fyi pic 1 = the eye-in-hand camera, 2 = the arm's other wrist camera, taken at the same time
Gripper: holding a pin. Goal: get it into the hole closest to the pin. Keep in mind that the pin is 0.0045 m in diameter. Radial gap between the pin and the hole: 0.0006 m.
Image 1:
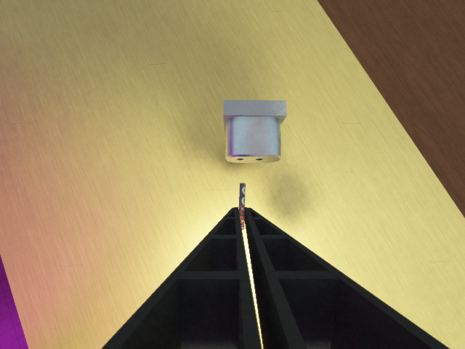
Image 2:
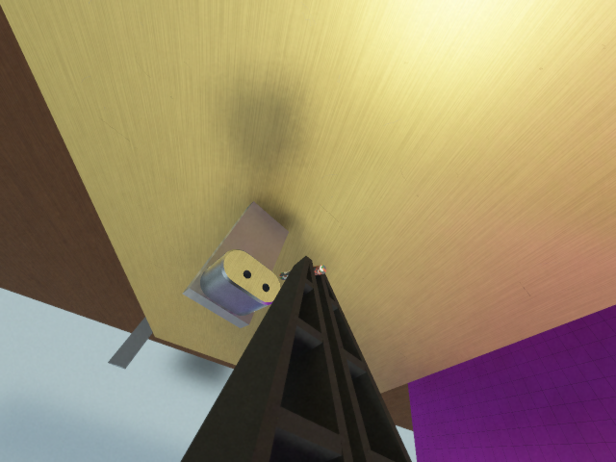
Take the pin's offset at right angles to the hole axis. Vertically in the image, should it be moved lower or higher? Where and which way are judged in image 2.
Lower
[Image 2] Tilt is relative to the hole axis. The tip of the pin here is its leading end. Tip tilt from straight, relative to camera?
10° away from the camera.
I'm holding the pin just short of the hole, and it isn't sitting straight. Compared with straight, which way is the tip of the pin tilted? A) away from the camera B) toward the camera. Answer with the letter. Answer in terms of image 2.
A
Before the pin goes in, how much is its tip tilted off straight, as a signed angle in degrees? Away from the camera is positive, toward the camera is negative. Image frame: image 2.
+10°
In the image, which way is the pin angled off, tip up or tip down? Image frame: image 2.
Tip up
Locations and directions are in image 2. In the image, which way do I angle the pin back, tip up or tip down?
Tip down
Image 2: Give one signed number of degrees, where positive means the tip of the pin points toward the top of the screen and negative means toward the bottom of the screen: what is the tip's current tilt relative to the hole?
11
